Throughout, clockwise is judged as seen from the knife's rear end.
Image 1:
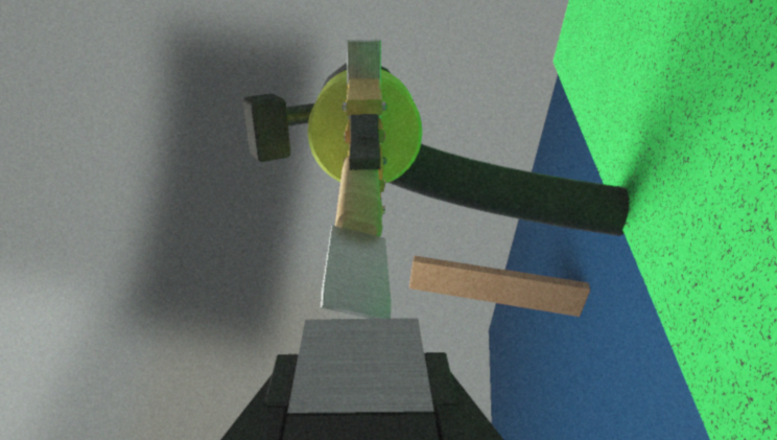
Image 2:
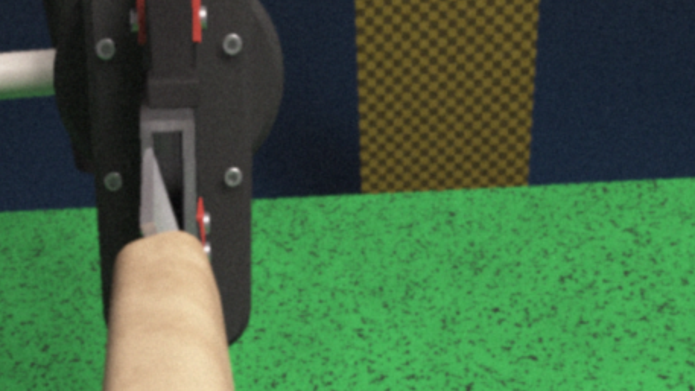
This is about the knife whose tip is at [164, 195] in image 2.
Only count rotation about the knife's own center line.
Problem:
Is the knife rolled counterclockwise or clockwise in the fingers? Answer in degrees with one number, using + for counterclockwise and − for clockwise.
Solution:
16
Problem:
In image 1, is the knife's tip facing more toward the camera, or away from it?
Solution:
toward
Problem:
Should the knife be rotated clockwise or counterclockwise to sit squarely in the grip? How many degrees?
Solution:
clockwise, 16 degrees
